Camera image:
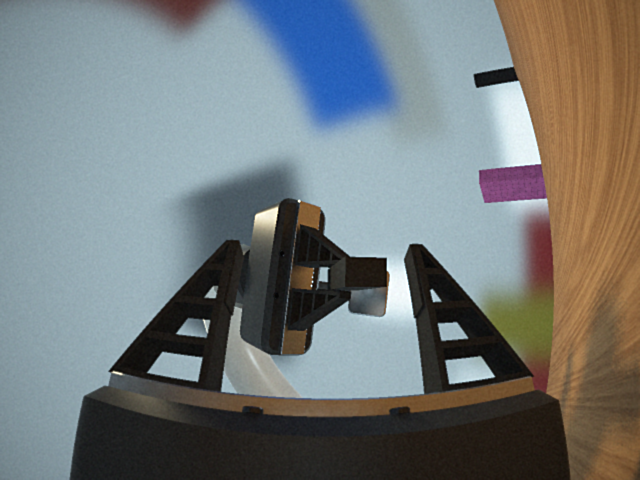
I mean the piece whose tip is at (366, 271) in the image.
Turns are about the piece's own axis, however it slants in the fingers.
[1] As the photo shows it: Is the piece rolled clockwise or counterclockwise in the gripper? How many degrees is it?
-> 6 degrees counterclockwise
